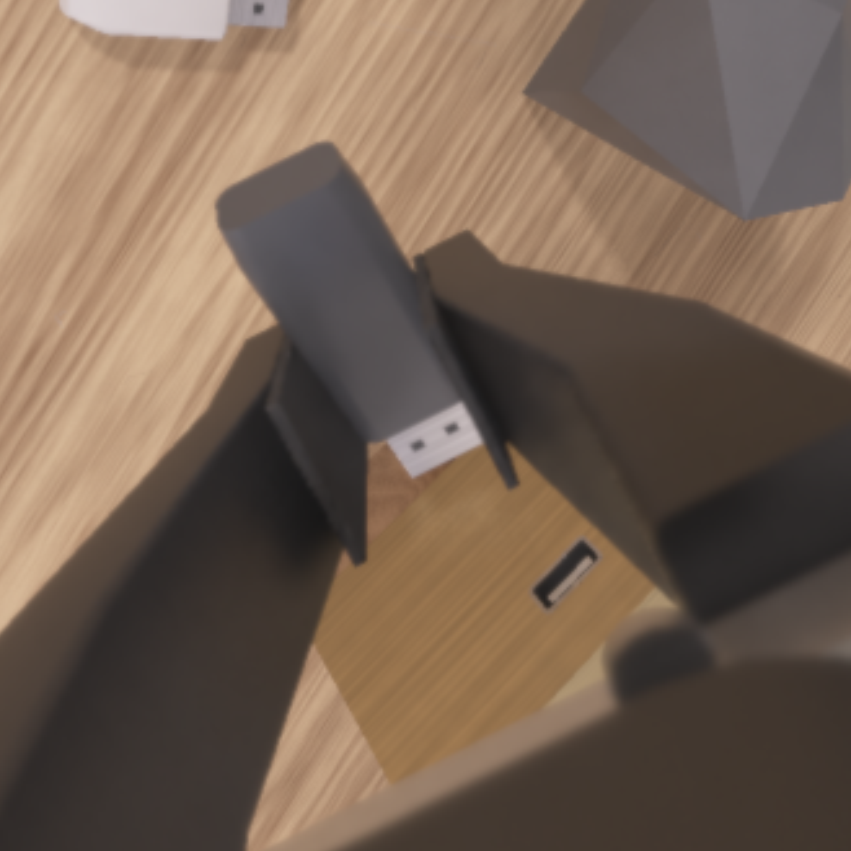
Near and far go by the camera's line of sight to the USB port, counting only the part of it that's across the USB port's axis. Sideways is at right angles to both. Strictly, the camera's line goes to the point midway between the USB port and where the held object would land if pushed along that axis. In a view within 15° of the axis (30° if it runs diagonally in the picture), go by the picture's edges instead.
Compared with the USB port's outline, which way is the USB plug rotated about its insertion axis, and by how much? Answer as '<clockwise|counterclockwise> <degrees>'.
clockwise 17.1

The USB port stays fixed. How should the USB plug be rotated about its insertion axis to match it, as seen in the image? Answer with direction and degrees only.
counterclockwise 17.1 degrees

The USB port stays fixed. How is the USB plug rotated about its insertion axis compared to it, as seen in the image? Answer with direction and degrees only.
clockwise 17.1 degrees

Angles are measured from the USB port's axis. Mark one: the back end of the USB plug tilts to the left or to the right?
right

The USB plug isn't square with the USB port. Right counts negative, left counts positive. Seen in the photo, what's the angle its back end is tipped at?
-7.5°

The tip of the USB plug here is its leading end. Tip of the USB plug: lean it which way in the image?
Right
